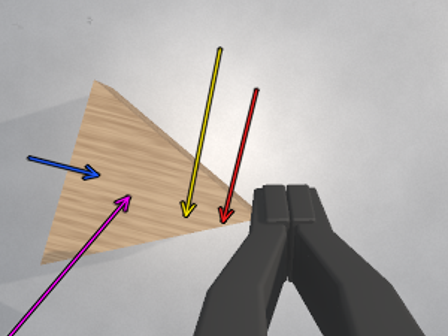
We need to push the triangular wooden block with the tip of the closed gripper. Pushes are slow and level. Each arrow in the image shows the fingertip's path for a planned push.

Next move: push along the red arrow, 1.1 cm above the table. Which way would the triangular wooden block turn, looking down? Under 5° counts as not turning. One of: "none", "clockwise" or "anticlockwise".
clockwise
